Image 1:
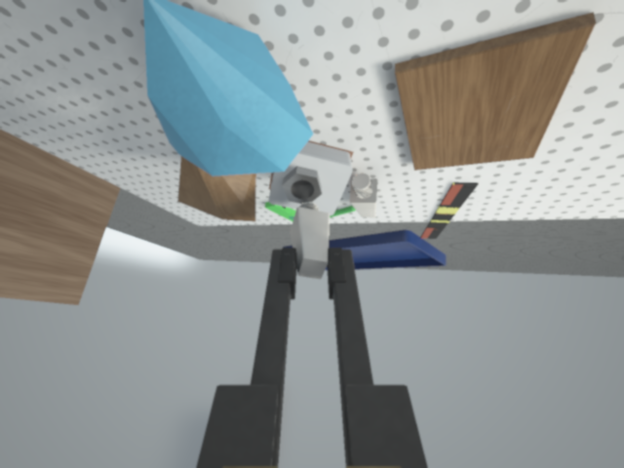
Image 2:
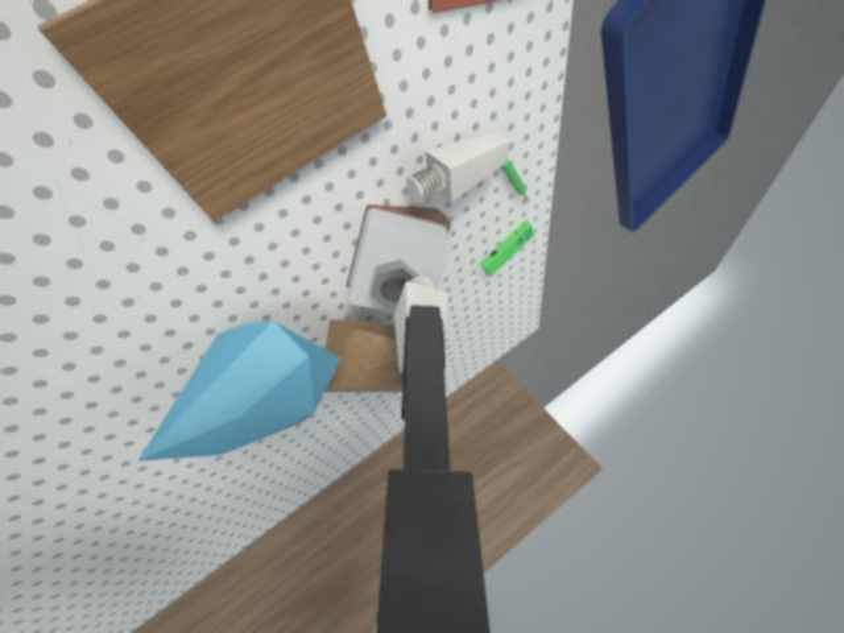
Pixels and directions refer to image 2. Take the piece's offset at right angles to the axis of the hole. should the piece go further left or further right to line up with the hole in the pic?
further left
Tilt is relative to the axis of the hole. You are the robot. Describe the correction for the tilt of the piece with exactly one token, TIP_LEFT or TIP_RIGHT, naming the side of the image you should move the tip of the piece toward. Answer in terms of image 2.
TIP_LEFT
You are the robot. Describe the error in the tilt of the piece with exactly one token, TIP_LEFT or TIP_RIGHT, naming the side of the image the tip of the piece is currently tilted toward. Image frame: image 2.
TIP_RIGHT
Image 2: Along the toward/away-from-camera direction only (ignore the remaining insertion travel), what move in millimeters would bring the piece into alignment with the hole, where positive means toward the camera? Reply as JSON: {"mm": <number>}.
{"mm": -1.6}
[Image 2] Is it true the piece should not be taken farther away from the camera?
No
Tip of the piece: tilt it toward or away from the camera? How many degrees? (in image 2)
Toward, 4°
